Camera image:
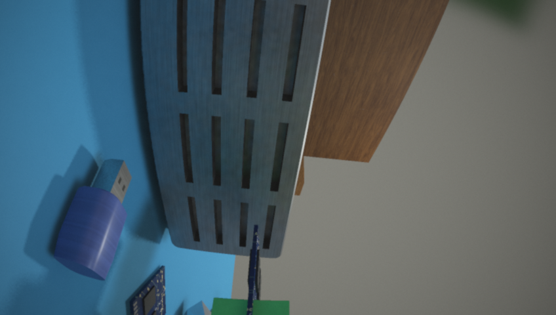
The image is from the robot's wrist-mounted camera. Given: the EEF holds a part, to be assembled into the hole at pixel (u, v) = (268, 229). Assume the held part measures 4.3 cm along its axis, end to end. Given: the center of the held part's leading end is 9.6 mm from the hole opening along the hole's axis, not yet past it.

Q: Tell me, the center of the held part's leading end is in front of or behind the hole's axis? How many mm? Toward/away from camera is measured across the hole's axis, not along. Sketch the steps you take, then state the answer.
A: Leading end at (257, 246), hole at (268, 229)
Gap along the axis ≈ 9.6 mm
Pushed straight in, it lands at (258, 230)
Its miss has a component of 1.5 px away from the viewer
Scale that way ≈ 1.37 px/mm
Offset = 1.5 / 1.37 = 1.1 mm
Answer: Behind, 1.1 mm

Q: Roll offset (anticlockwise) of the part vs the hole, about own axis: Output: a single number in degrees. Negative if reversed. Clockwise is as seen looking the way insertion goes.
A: 6
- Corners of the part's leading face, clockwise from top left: (254, 224), (258, 224), (260, 264), (257, 264)
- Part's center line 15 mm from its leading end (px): (255, 275)
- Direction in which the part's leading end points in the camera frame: [0.01, -0.58, 0.81]
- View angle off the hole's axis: 50 degrees
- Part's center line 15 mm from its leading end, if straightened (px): (255, 275)
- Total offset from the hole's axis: 4.7 mm
